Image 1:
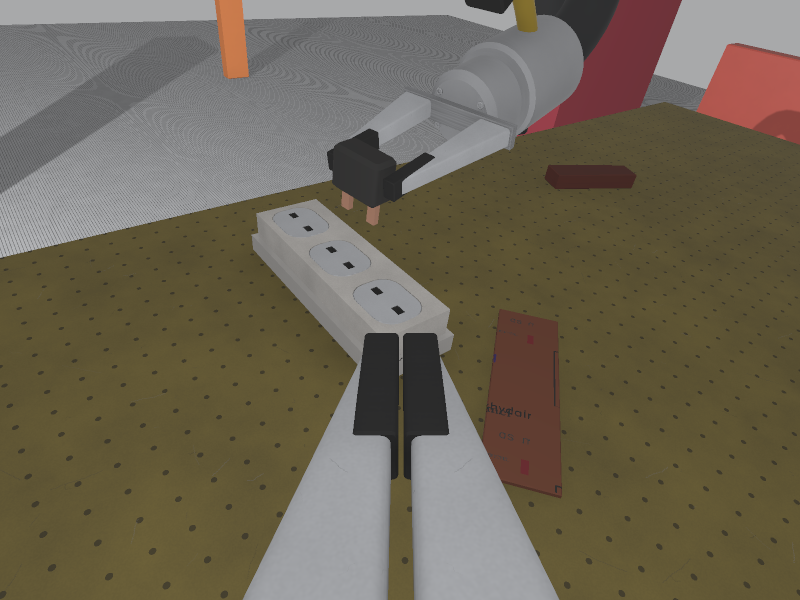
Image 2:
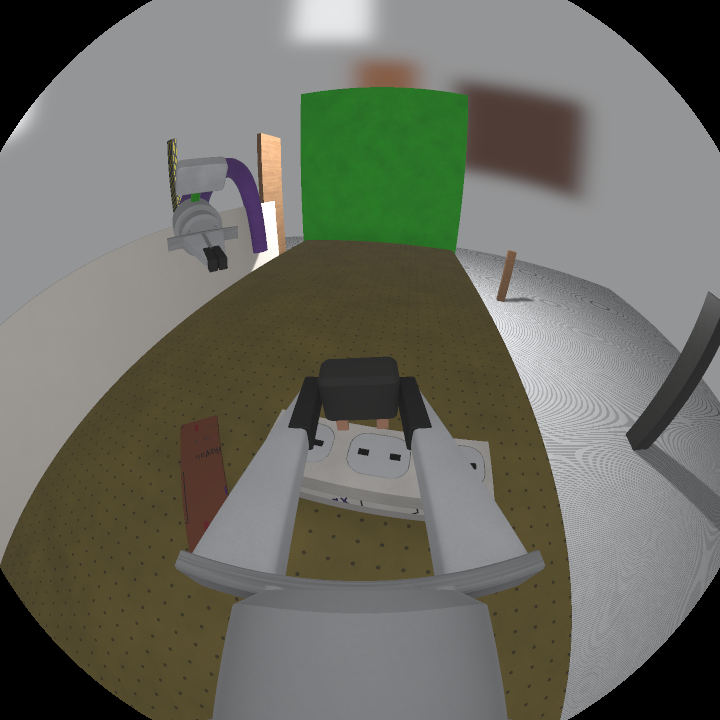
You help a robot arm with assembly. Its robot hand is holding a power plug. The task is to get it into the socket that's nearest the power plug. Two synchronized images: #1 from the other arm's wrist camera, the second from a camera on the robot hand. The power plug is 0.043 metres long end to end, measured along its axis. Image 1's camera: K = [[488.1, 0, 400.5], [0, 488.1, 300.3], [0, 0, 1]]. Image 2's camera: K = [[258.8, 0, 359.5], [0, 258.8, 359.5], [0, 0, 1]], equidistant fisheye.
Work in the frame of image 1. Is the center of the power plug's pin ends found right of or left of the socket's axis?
right

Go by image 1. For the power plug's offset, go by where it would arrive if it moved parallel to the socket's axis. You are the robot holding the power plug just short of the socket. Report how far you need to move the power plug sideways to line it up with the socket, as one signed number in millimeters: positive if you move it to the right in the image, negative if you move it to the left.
-11.6 mm

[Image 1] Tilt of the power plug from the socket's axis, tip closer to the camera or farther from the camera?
farther

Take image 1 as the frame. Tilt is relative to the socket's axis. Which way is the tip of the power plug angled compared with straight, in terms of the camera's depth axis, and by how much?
Away from the camera, 3.7°

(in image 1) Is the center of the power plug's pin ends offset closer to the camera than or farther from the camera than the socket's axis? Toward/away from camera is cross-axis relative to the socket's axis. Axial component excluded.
closer

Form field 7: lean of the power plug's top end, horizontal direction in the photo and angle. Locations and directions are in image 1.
Right, 2.3°

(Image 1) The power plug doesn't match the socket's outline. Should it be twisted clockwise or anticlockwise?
clockwise

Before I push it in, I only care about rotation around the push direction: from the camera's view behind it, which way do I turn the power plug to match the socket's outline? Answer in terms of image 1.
Clockwise
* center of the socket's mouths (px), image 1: (339,257)
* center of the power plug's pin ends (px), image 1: (359,215)
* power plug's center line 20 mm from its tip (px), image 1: (361,186)
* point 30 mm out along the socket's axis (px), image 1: (340,218)
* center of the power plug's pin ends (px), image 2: (362,427)
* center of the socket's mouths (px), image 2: (379,454)
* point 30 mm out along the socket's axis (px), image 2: (382,428)
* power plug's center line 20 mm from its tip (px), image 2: (360,403)
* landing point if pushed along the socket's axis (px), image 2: (361,459)
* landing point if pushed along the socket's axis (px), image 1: (356,262)

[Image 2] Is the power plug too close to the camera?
Yes.
